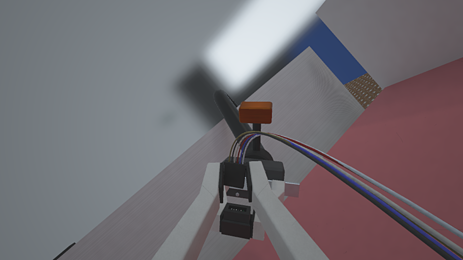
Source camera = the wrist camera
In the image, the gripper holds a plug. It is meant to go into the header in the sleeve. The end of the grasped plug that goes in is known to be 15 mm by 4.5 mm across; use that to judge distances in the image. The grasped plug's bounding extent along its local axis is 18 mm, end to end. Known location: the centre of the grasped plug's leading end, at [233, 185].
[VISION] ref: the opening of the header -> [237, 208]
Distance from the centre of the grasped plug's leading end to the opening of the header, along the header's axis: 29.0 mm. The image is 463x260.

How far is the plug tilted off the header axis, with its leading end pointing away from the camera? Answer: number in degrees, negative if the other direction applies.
-5.1

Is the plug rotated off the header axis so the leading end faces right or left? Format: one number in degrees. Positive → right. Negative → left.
-4.2

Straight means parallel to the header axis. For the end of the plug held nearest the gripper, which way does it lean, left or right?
right

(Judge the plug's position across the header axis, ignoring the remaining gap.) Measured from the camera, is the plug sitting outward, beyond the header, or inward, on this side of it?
Inward

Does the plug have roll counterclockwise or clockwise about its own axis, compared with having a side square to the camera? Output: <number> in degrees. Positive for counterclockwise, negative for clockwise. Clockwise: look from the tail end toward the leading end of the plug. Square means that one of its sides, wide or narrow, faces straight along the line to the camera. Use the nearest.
-9.5

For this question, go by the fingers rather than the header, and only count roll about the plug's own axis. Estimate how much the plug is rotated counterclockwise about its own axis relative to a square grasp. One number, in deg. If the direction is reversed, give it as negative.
-12.7

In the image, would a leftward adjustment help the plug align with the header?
No

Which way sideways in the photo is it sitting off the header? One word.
left
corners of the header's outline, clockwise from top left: [229, 205], [246, 208], [246, 211], [227, 208]
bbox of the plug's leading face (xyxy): [222, 182, 244, 189]
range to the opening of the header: 16.9 cm
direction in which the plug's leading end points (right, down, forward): [-0.09, 0.98, 0.19]
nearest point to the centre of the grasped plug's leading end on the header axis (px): [238, 177]
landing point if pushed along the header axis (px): [233, 218]
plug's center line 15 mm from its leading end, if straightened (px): [233, 167]
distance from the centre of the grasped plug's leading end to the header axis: 12 mm
